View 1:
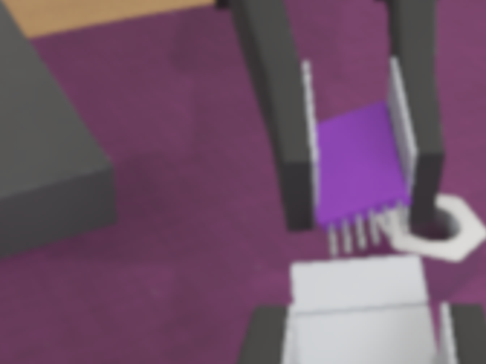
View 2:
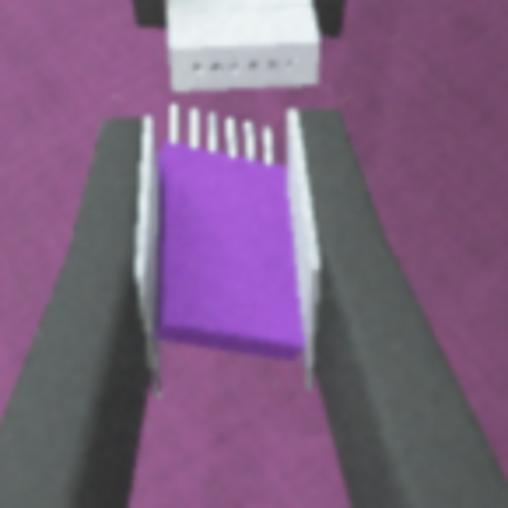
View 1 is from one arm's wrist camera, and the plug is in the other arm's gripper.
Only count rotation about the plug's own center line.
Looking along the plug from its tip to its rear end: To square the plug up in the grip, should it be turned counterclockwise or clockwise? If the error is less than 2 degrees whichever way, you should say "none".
clockwise

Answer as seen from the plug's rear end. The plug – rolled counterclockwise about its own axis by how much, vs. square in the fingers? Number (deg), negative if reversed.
-22

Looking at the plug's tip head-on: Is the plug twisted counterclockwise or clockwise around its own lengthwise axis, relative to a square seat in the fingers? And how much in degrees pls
counterclockwise, 22 degrees

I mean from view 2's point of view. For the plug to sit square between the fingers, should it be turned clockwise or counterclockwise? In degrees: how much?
counterclockwise, 22 degrees
